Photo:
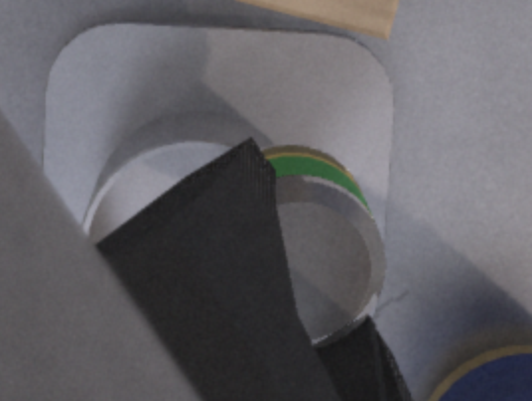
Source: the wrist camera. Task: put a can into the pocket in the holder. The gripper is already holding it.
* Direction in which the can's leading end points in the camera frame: [-0.05, -0.15, 0.99]
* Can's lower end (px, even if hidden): (287, 214)
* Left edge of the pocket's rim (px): (86, 261)
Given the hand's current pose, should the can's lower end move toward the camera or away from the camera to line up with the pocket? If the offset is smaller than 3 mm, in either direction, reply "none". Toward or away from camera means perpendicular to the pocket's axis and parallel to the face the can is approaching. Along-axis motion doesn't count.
Away
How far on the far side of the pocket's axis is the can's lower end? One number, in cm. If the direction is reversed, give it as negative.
-0.63
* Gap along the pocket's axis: 0.53 cm
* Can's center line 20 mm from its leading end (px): (297, 261)
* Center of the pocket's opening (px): (195, 253)
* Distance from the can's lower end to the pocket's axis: 1.47 cm
